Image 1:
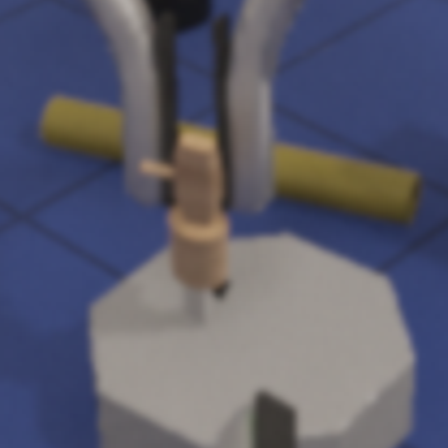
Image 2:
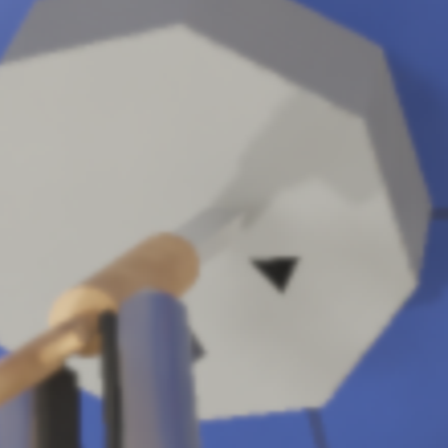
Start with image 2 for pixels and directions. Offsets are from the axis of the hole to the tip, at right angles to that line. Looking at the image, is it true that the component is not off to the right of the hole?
Yes
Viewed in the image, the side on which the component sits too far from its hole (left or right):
Left
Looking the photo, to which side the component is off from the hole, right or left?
Left
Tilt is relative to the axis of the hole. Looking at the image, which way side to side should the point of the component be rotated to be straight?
Left
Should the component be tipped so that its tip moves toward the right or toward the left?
Its tip should move toward the left.
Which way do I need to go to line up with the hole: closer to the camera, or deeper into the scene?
Deeper into the scene.
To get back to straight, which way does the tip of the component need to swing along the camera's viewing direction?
Toward the camera
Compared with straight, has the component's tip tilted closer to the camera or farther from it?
Farther from the camera.
